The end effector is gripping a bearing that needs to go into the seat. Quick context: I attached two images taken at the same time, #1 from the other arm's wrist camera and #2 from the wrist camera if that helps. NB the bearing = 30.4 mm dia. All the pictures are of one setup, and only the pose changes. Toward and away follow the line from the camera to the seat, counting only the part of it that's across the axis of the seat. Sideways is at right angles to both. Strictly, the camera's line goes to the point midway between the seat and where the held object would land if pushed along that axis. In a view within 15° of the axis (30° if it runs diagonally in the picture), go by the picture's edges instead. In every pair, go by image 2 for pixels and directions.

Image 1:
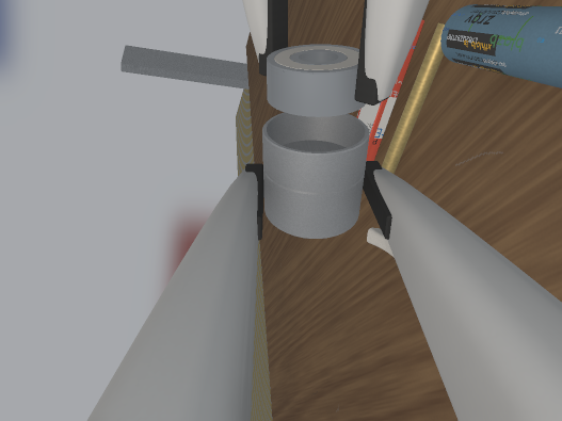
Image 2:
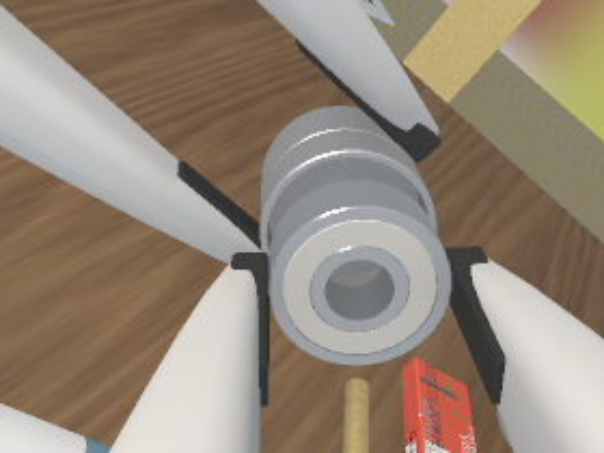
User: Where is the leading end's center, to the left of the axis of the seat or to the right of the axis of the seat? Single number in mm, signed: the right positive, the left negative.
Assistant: 0.0
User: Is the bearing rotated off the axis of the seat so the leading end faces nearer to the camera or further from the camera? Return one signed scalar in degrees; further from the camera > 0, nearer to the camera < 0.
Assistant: 0
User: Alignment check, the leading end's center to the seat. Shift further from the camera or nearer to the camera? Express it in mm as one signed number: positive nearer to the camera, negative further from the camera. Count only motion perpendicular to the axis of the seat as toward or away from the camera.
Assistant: 0.0

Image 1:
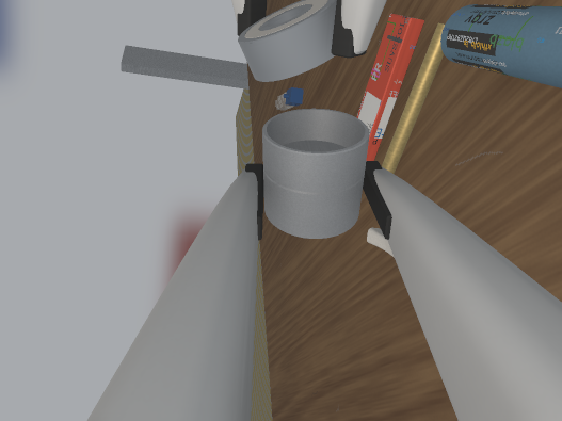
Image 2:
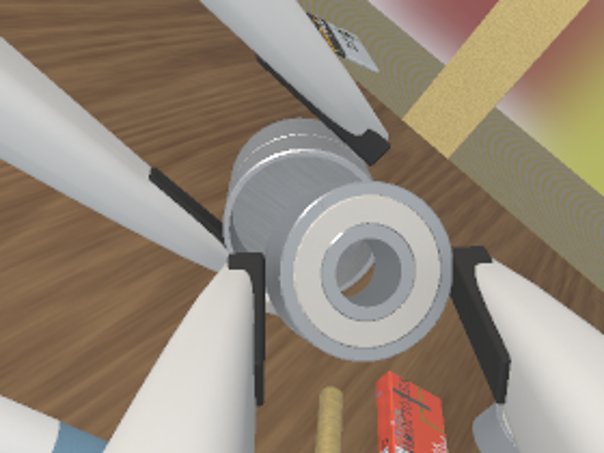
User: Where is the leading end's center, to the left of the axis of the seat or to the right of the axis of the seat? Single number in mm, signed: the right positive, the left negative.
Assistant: 6.7
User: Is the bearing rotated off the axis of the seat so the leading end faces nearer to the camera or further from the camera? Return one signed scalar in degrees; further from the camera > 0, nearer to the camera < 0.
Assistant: 14

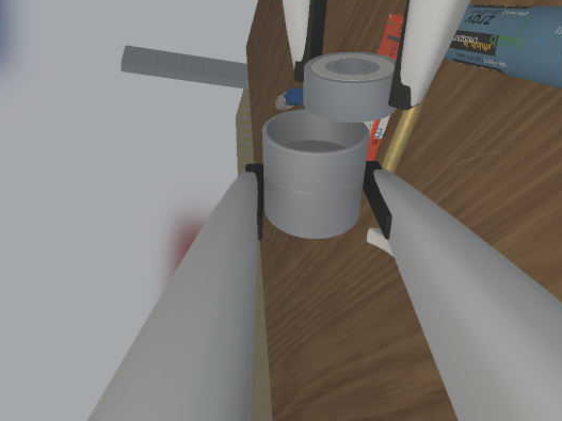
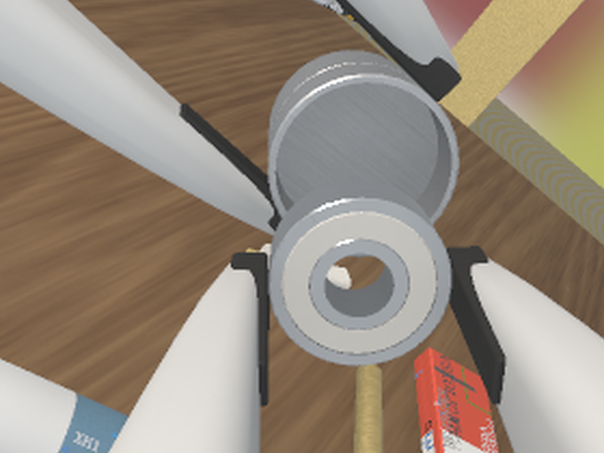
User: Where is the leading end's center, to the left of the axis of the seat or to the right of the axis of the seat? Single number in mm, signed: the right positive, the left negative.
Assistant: -6.3
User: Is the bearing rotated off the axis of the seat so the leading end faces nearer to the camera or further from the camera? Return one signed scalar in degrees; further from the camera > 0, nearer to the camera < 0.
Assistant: 2
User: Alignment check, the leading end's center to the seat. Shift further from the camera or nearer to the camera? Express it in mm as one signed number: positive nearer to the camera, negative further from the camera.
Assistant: 14.2
